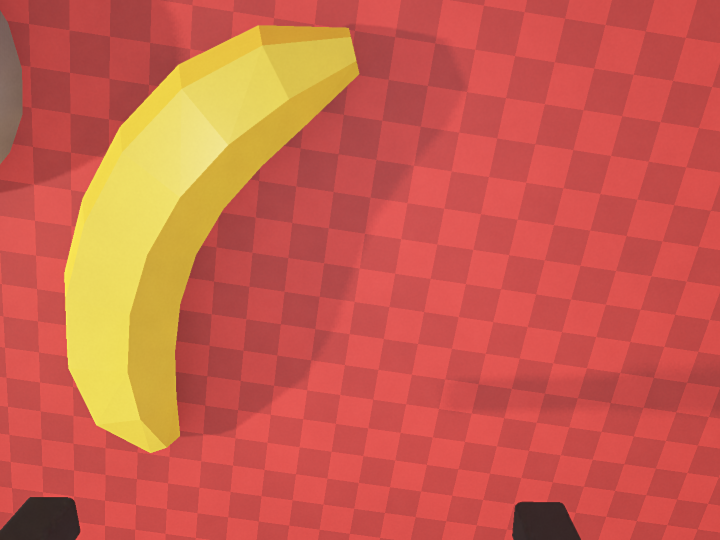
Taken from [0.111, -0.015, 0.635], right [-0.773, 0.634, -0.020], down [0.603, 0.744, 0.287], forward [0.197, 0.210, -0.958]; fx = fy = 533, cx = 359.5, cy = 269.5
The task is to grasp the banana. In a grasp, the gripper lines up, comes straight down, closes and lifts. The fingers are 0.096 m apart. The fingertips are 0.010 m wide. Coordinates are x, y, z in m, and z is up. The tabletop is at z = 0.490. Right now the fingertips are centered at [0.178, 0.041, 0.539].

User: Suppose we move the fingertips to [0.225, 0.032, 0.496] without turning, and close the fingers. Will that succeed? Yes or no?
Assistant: No

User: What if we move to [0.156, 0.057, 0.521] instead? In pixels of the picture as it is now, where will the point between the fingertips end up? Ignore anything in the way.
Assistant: [410, 462]
